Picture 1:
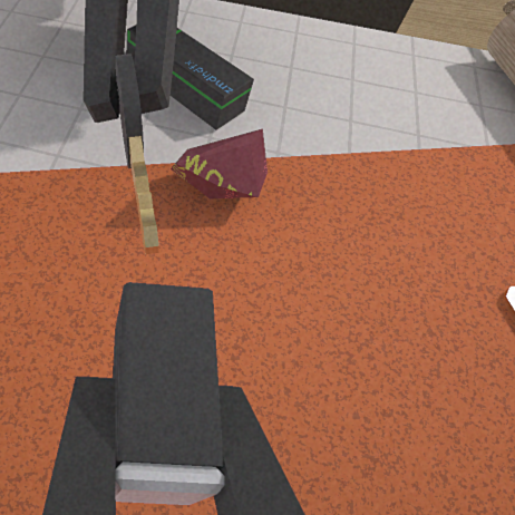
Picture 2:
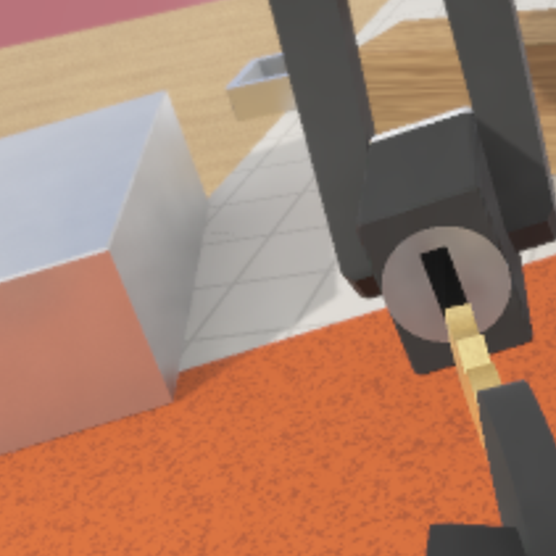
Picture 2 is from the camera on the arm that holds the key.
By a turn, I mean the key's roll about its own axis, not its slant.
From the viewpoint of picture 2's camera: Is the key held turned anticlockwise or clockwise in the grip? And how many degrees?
Anticlockwise, 15°

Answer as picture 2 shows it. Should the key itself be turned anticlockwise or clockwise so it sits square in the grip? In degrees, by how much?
Clockwise, 15°

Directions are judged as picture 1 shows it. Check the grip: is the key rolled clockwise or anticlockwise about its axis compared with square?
Clockwise

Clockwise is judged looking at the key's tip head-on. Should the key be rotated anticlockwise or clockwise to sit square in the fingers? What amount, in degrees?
Anticlockwise, 15°
